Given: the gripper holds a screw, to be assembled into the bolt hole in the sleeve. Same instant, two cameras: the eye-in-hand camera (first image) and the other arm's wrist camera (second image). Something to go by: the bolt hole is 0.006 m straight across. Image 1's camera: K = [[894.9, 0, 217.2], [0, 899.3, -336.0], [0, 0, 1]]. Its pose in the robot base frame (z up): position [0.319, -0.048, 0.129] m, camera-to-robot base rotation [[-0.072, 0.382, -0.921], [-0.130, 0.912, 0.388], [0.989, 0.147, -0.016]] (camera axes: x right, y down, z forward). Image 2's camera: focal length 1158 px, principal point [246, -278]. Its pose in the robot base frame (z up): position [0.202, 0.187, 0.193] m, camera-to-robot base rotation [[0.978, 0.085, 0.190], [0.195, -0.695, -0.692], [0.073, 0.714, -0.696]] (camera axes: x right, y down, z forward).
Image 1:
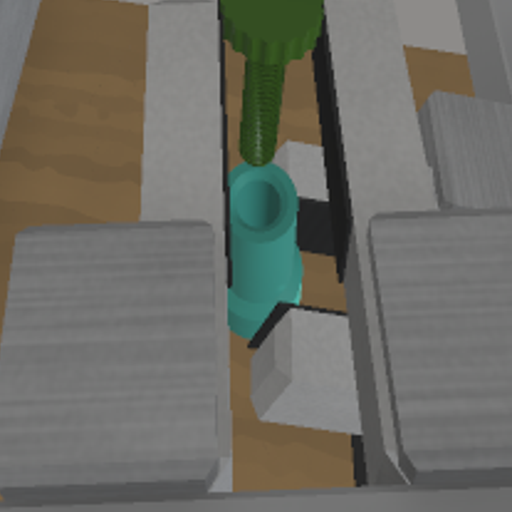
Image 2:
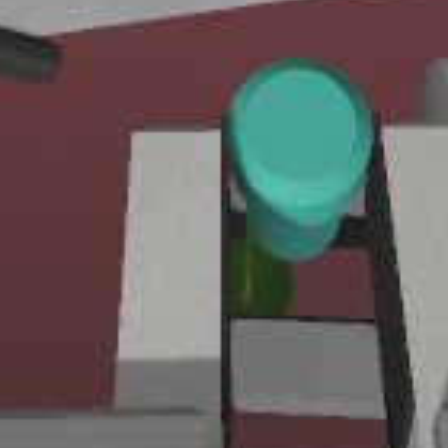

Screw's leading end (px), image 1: [257, 149]
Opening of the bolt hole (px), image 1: [258, 199]
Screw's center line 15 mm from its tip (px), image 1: [264, 75]
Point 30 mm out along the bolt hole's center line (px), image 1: [262, 73]
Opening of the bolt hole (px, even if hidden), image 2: [293, 210]
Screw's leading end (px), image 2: [267, 224]
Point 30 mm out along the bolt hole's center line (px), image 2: [289, 272]
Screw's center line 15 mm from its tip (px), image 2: [256, 261]
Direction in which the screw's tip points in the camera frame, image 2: [0.08, -0.64, -0.77]
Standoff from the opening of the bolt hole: 7 mm
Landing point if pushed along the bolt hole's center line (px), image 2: [267, 207]
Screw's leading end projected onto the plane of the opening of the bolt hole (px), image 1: [256, 177]

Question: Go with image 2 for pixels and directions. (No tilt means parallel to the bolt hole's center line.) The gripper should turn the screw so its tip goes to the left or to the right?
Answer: So the tip goes to the left.

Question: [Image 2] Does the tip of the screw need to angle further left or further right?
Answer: Further left

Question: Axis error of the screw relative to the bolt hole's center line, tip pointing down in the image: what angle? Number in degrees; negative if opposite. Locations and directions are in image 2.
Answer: -3

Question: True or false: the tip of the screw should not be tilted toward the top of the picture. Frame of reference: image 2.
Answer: True

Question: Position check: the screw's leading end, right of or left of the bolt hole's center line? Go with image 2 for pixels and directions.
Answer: Left

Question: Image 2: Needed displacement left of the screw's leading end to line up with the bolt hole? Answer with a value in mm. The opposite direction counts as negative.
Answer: -3

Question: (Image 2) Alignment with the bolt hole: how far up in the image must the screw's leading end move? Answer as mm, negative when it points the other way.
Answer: 0

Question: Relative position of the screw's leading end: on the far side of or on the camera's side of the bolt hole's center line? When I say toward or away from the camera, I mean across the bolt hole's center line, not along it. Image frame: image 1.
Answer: Far side

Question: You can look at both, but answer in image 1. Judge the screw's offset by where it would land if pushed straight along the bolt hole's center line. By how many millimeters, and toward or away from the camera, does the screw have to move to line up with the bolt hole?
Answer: 3 mm toward the camera.

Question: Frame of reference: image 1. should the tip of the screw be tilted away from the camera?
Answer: yes

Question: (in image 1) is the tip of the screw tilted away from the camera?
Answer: no
